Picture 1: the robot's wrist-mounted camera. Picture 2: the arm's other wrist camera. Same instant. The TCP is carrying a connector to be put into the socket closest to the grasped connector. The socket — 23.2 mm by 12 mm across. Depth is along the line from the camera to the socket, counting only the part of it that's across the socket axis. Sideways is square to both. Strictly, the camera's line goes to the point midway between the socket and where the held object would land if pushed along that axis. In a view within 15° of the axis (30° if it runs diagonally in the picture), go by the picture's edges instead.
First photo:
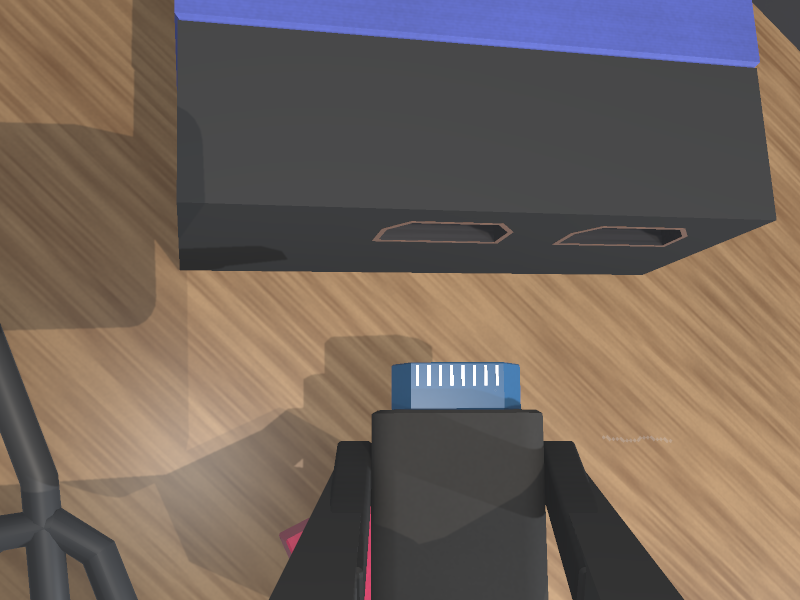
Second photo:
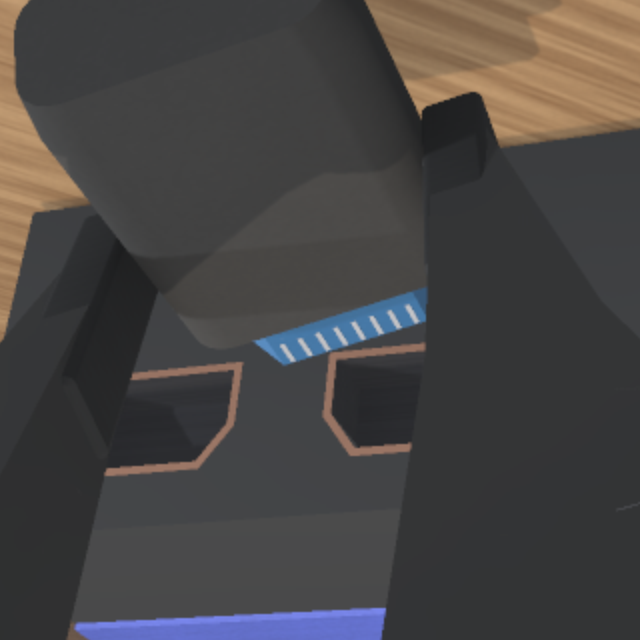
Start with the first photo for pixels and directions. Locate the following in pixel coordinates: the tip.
[455, 364]
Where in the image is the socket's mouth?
[446, 232]
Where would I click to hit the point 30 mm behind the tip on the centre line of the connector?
[457, 539]
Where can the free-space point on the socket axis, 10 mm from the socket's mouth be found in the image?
[449, 285]
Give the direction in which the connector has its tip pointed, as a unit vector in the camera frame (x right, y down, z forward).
[0.00, -0.99, 0.17]
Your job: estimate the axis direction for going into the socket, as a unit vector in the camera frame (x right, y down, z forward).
[-0.04, -0.98, 0.18]
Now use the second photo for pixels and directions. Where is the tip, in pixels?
[349, 299]
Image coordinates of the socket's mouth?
[423, 395]
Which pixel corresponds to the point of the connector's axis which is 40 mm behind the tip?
[202, 62]
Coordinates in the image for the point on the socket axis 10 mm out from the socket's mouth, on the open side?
[395, 356]
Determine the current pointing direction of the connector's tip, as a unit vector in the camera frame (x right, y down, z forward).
[0.29, 0.58, 0.76]
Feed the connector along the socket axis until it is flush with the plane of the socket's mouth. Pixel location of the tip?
[423, 402]
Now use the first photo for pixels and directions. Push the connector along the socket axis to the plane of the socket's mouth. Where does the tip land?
[447, 231]
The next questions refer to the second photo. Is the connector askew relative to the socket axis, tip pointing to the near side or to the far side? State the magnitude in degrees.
0 degrees
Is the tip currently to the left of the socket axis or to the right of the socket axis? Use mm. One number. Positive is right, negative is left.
0
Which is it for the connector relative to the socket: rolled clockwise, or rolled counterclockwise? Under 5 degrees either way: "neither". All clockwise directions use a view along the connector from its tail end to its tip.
counterclockwise
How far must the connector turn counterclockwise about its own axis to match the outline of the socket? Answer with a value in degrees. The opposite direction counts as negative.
-14
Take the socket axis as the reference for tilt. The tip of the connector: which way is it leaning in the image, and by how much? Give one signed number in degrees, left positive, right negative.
3°
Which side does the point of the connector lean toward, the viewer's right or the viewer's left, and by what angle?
The viewer's left, 3°
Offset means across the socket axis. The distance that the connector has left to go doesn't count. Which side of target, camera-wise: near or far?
Near.
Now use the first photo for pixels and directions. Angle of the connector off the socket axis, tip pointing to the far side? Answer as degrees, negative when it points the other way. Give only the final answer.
-1
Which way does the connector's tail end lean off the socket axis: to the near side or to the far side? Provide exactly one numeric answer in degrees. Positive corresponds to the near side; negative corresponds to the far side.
-1
